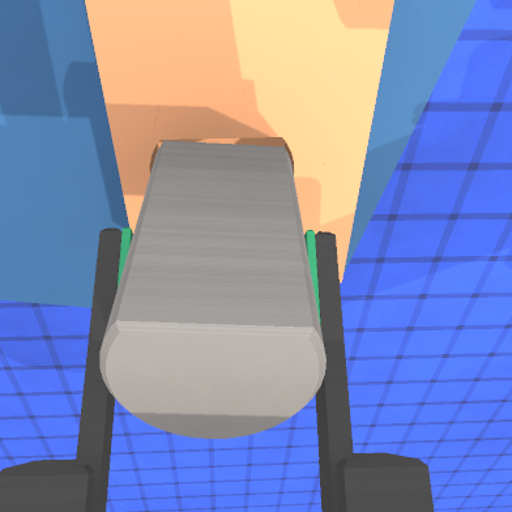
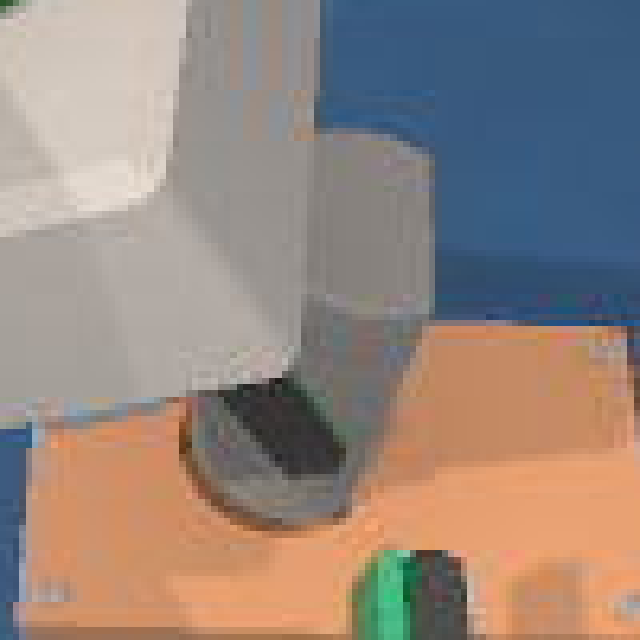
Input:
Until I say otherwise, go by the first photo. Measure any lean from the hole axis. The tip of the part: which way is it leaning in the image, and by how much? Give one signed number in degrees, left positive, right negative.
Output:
-2°

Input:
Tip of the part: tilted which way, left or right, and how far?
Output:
2° to the right

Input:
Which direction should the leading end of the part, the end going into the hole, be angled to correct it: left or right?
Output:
left

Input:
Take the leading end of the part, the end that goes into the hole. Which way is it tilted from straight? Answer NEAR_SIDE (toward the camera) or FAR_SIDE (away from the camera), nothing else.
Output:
FAR_SIDE

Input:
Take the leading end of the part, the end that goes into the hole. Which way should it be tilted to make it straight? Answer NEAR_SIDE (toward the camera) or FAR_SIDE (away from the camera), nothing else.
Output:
NEAR_SIDE

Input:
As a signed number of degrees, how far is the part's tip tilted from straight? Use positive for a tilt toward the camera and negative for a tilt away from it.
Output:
-8°

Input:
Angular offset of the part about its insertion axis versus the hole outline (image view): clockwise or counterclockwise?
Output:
clockwise
